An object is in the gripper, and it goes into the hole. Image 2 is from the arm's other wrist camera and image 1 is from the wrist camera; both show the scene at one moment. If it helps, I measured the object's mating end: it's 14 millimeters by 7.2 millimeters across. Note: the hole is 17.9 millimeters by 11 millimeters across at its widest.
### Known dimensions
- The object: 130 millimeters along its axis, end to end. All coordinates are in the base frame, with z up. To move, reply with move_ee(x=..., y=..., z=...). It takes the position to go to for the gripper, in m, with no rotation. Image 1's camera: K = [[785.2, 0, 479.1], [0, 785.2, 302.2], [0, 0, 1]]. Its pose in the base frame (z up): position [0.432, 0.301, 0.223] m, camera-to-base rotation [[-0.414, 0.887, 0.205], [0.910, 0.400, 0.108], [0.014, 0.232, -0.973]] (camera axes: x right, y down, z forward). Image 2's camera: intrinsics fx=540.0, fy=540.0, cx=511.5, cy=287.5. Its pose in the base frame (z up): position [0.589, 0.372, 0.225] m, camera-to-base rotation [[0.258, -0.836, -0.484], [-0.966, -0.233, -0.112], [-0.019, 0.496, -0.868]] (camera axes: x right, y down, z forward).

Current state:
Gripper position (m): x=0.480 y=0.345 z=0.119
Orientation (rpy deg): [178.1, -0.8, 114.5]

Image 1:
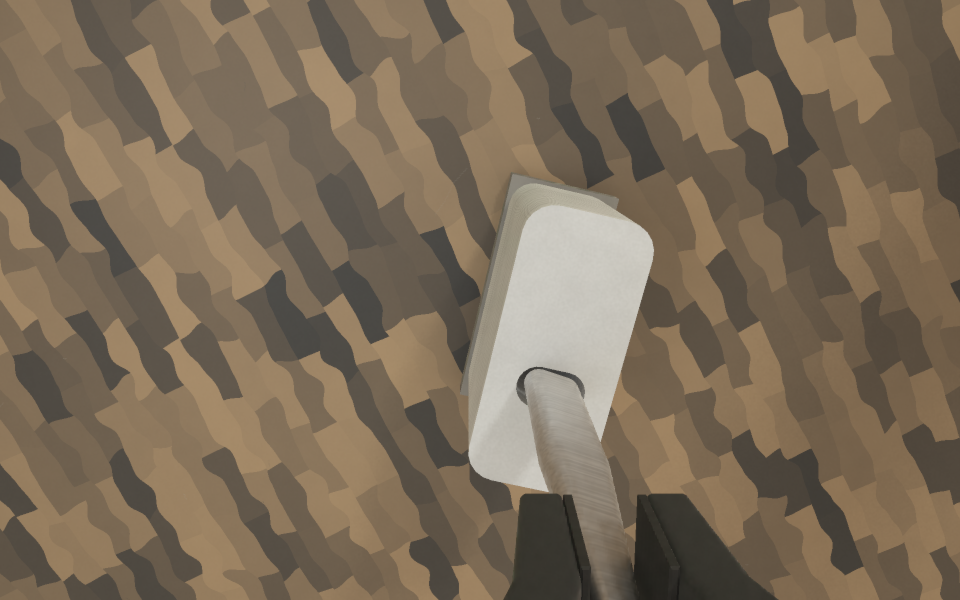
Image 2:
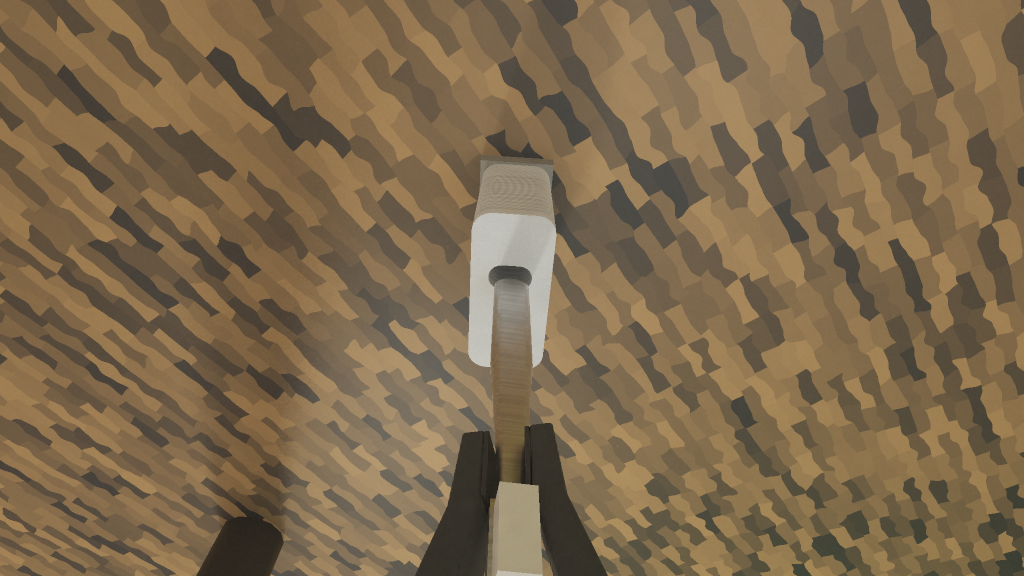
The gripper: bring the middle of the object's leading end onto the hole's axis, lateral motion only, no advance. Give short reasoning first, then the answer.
Now at x=0.480 y=0.345 z=0.119
Move by x=0.002 y=0.001 z=0.000
x: 0.480 + 0.002 = 0.482
y: 0.345 + 0.001 = 0.346
z: 0.119 + 0.000 = 0.119
Final answer: move_ee(x=0.482, y=0.346, z=0.119)
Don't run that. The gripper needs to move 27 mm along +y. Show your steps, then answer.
Now at x=0.480 y=0.345 z=0.119
Move by x=0.000 y=0.027 z=0.000
x: 0.480 + 0.000 = 0.480
y: 0.345 + 0.027 = 0.372
z: 0.119 + 0.000 = 0.119
Final answer: move_ee(x=0.480, y=0.372, z=0.119)
